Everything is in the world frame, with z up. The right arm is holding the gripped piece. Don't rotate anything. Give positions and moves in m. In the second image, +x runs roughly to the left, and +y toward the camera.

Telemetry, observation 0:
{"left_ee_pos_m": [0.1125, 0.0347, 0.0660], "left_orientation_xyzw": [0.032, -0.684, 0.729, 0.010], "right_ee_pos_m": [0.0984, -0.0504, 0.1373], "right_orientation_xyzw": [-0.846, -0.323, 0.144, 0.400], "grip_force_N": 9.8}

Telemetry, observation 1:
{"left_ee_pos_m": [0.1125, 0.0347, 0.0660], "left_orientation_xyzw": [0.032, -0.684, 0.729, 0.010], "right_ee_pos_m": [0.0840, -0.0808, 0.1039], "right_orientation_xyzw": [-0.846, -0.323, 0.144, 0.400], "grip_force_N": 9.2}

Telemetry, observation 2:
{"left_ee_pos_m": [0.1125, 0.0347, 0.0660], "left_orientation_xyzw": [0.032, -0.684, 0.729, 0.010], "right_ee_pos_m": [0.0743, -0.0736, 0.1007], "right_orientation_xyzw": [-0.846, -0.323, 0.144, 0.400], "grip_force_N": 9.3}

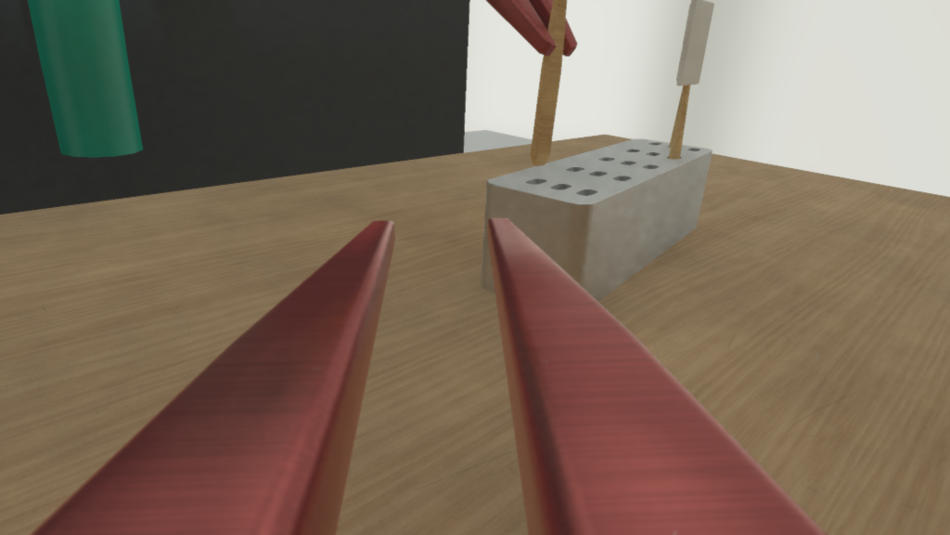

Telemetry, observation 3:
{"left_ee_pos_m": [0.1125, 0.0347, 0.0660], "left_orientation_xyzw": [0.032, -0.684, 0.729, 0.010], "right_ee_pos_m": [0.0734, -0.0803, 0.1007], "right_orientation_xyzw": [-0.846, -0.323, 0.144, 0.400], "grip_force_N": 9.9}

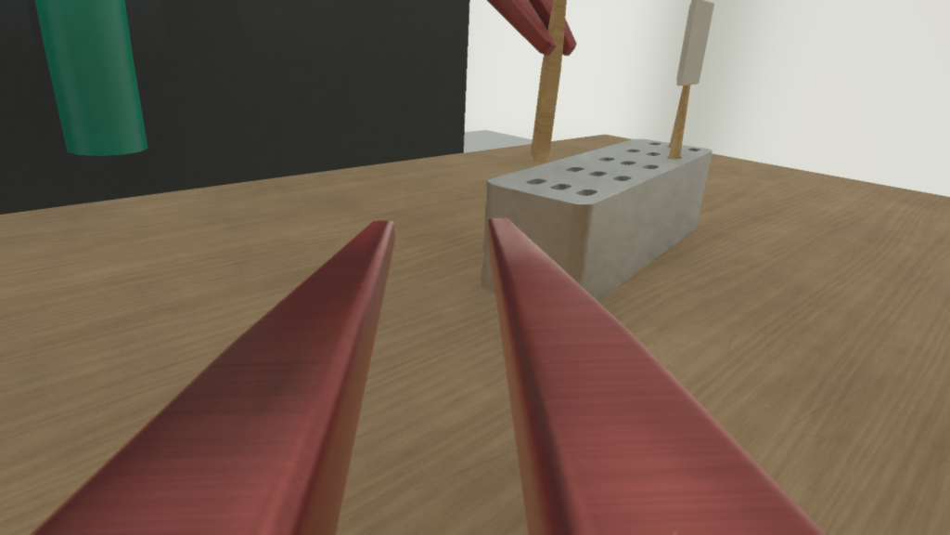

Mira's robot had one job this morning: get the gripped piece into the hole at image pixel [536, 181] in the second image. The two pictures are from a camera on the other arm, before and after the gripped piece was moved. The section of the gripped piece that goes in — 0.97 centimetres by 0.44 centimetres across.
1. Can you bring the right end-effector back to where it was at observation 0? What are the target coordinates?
[0.0984, -0.0504, 0.1373]
